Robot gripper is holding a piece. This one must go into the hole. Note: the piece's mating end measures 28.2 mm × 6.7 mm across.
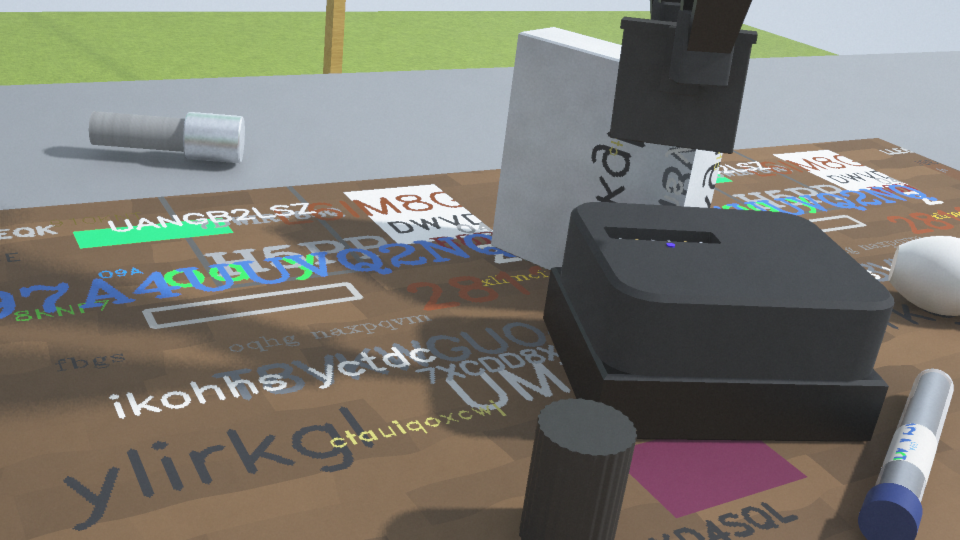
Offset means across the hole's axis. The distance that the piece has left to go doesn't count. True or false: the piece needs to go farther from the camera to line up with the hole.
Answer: True

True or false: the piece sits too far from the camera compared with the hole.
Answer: False

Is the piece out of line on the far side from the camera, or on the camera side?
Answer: On the camera side, 5.5 mm.

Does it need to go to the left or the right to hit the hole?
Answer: right

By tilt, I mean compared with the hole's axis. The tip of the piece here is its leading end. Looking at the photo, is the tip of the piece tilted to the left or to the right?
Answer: To the right.

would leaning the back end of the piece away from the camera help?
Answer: no

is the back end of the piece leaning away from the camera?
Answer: yes

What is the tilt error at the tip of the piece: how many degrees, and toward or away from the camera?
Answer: 4° toward the camera
